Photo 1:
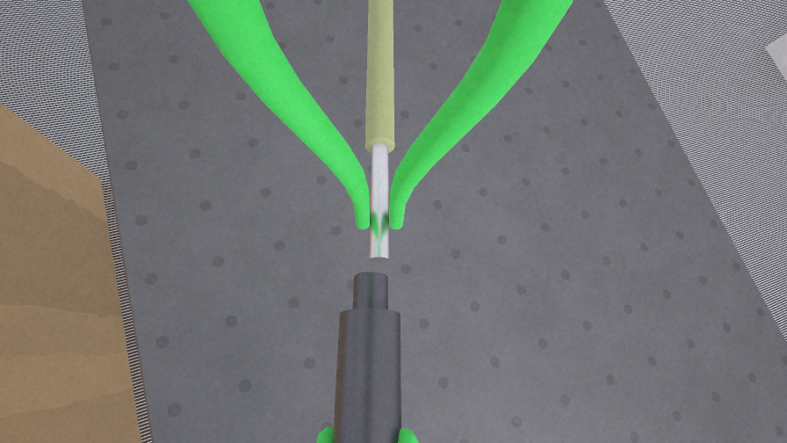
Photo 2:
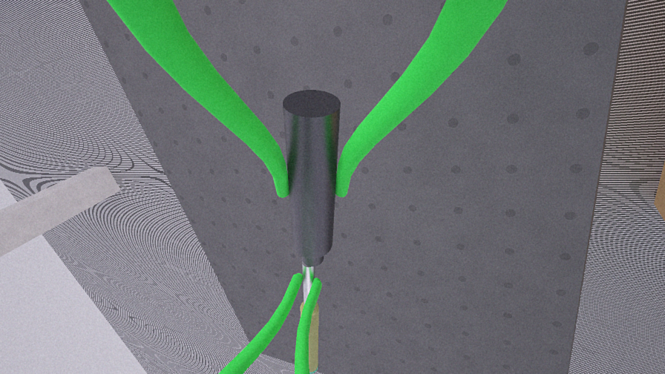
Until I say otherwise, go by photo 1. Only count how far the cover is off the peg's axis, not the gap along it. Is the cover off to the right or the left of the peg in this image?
The left
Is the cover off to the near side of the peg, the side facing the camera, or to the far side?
near
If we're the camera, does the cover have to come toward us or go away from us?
away from us
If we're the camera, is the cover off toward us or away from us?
toward us
